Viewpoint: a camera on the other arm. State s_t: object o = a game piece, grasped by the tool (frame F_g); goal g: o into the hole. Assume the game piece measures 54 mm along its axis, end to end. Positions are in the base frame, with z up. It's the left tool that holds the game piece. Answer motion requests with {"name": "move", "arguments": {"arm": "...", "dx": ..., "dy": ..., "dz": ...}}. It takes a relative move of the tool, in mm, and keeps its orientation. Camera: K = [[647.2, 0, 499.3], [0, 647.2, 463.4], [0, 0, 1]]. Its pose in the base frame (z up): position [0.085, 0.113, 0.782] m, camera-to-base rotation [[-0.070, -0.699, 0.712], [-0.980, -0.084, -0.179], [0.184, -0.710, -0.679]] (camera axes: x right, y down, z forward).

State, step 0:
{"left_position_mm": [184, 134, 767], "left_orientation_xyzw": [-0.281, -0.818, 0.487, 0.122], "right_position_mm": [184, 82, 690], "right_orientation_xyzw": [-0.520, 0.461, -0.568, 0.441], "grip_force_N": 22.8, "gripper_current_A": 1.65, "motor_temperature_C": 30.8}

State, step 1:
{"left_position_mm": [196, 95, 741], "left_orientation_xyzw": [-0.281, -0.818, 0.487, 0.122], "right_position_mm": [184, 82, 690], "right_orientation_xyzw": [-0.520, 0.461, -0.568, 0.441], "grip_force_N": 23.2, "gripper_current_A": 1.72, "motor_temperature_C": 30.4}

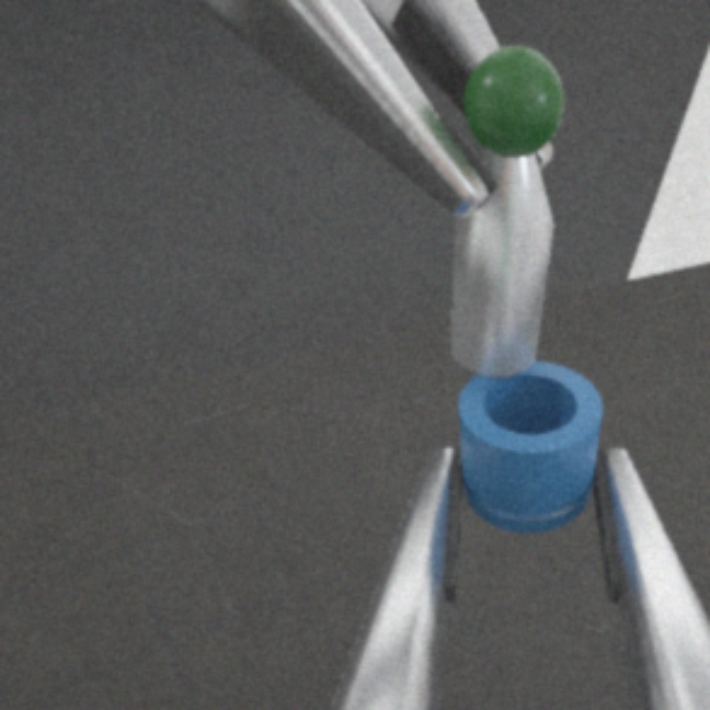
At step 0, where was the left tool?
[184, 134, 767]

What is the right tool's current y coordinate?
82 mm

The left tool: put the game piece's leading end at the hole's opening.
{"name": "move", "arguments": {"arm": "left", "dx": -16, "dy": -6, "dz": 0}}

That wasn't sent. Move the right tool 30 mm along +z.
{"name": "move", "arguments": {"arm": "right", "dx": 0, "dy": 0, "dz": 30}}
